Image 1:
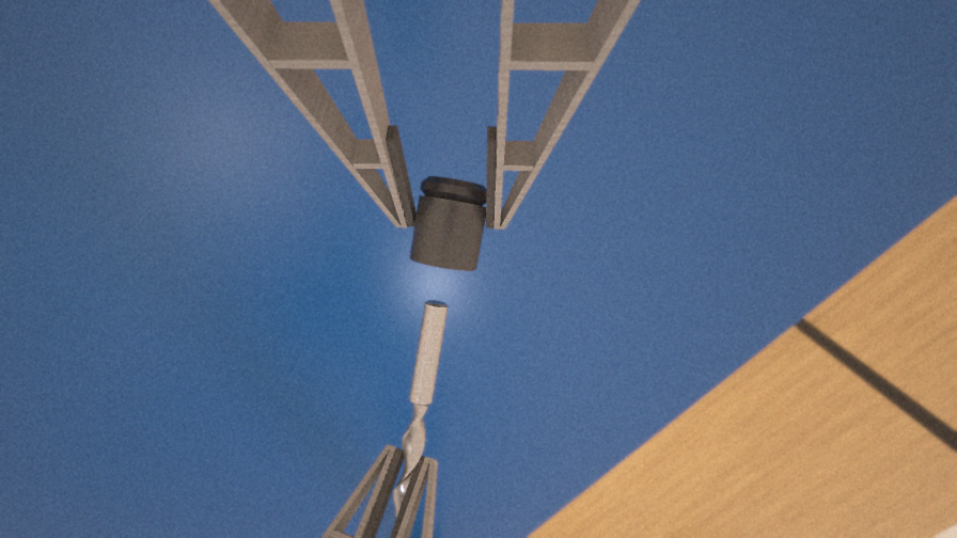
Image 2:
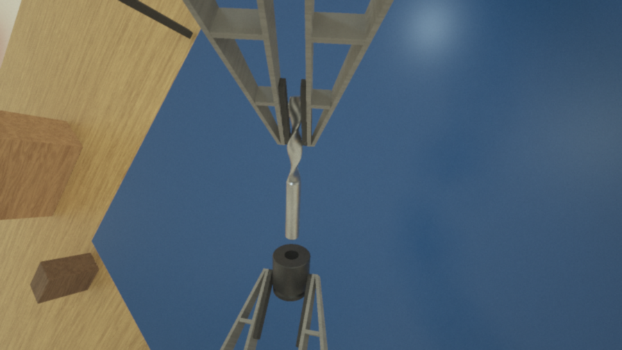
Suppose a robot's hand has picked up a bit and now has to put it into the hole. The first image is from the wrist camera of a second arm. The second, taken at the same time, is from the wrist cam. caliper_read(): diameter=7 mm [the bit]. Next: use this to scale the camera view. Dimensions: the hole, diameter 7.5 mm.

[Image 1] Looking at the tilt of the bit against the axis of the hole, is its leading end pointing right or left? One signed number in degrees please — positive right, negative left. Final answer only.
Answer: 0
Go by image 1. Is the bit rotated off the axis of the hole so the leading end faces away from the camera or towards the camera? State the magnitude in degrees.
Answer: 0°
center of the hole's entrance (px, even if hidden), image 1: (443, 264)
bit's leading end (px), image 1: (436, 302)
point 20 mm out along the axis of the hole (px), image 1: (432, 330)
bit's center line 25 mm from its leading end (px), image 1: (423, 382)
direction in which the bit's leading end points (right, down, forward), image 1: [0.17, -0.98, -0.13]
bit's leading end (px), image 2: (292, 236)
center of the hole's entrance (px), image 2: (291, 254)
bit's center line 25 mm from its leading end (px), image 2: (293, 192)
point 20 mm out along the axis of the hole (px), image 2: (292, 222)
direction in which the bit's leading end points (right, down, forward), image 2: [-0.05, 0.91, 0.40]
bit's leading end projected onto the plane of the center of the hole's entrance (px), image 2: (291, 254)
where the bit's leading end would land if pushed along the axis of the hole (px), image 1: (443, 264)
